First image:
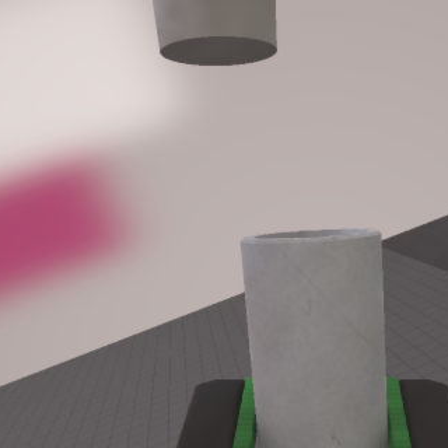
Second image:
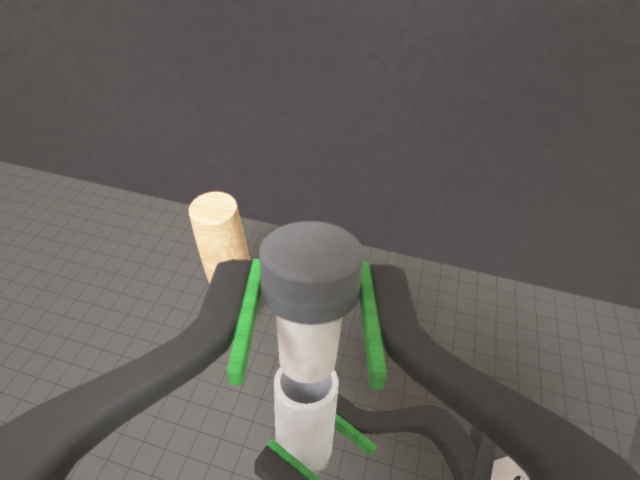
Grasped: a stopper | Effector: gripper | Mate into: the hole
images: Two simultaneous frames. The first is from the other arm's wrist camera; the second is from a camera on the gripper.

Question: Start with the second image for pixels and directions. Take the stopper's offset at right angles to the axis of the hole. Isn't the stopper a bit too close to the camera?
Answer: Yes
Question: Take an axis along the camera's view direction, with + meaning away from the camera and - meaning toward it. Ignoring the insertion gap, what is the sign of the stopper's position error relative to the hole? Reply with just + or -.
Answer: -
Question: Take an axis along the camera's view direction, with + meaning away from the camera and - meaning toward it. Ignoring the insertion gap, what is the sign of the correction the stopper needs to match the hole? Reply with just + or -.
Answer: +
